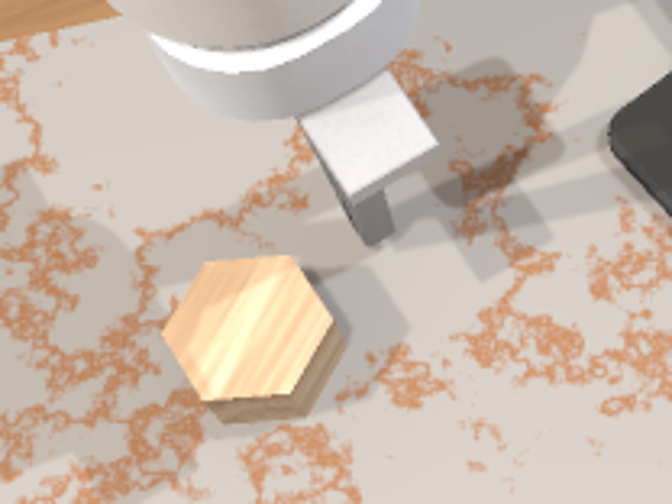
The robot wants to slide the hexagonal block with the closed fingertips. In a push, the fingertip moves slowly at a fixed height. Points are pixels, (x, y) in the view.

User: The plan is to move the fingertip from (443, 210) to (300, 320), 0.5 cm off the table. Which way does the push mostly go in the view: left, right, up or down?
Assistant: left

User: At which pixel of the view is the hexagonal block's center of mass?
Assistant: (256, 340)

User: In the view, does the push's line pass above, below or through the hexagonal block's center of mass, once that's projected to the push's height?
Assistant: Through it

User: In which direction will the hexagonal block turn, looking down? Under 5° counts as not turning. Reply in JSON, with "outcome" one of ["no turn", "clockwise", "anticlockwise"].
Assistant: {"outcome": "no turn"}
